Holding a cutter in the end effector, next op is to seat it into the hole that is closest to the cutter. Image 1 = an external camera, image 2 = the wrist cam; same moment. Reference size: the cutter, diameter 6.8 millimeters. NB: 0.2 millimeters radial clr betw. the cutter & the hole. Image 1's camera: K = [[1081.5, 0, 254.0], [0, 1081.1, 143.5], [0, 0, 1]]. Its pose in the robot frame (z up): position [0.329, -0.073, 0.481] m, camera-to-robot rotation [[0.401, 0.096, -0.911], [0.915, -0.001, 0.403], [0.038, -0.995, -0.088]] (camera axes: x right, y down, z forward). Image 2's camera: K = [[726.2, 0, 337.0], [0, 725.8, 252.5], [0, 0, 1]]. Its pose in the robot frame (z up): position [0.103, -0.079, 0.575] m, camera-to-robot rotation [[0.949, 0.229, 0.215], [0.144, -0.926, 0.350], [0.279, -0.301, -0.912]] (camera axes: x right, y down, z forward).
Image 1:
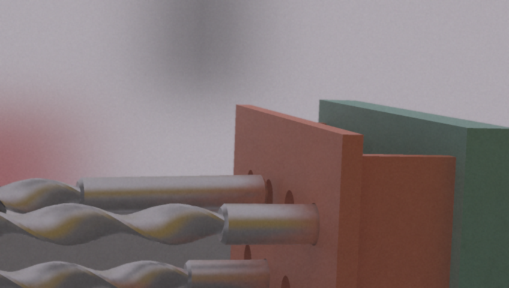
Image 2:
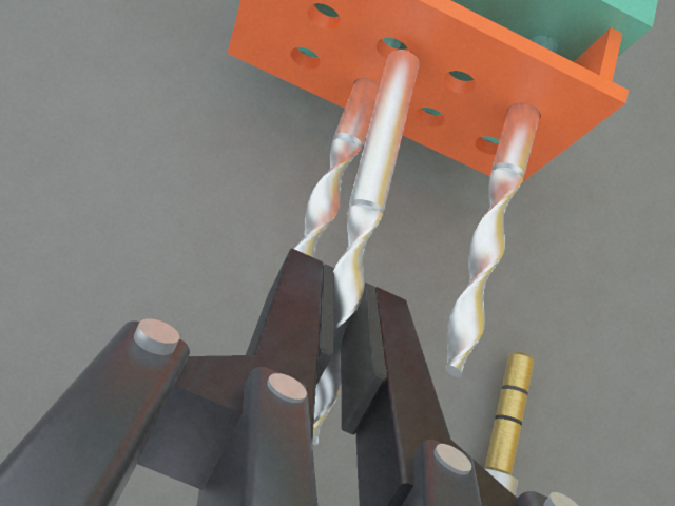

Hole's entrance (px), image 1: [268, 197]
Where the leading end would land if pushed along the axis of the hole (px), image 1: [271, 192]
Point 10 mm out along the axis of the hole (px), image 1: [218, 197]
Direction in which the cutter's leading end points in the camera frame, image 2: [0.24, -0.90, 0.36]
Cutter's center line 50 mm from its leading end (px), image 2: [348, 278]
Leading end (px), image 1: [263, 192]
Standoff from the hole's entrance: 1.8 mm
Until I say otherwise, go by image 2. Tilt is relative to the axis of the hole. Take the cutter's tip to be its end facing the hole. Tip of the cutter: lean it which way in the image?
Right
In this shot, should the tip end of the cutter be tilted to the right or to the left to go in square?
It should be tilted to the right.
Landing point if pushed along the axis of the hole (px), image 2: [406, 51]
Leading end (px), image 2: [403, 58]
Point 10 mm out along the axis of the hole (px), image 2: [378, 87]
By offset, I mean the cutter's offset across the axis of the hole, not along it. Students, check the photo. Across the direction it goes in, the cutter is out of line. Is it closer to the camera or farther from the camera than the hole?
Closer
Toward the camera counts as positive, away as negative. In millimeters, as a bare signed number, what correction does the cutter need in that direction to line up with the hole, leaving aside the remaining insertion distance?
-1.0
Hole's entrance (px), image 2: [392, 49]
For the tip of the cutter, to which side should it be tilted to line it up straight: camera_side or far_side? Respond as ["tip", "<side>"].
["tip", "far_side"]
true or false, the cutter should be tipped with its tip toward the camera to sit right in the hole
false
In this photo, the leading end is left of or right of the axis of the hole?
Right
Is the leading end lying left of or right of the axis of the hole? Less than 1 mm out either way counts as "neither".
Right
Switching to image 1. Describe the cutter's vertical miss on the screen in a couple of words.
Too far up
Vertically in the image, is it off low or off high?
High
